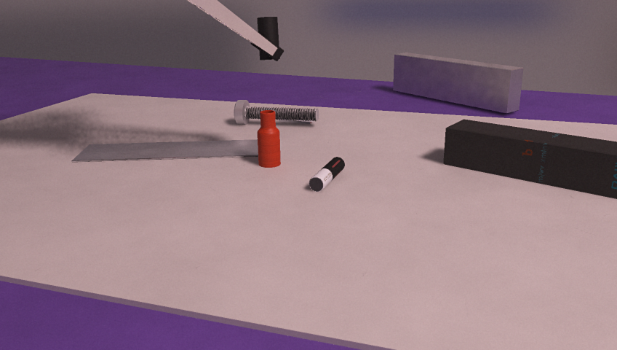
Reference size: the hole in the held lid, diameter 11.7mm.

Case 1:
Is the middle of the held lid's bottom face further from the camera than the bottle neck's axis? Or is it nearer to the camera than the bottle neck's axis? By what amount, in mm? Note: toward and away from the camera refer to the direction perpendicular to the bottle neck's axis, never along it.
Can't tell exactly from this view: somewhere between 5.0 mm further and 18.0 mm further. I'd look again from closer, or from another side.
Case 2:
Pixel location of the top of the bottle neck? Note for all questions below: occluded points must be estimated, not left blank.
(267, 111)
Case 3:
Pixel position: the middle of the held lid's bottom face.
(269, 59)
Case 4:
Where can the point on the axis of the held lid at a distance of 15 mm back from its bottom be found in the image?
(268, 37)
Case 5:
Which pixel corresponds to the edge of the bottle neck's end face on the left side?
(260, 111)
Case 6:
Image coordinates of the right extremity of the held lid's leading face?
(279, 59)
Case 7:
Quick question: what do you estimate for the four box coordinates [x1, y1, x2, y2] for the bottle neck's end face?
[260, 110, 275, 113]
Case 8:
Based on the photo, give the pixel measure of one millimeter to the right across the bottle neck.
1.4
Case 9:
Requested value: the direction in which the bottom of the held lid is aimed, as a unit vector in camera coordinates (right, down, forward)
[0.05, 0.98, 0.19]
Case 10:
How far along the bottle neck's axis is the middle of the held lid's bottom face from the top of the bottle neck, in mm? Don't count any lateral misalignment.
35.8 mm
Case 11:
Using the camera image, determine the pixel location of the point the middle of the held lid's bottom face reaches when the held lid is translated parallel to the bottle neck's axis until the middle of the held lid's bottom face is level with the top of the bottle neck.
(271, 109)
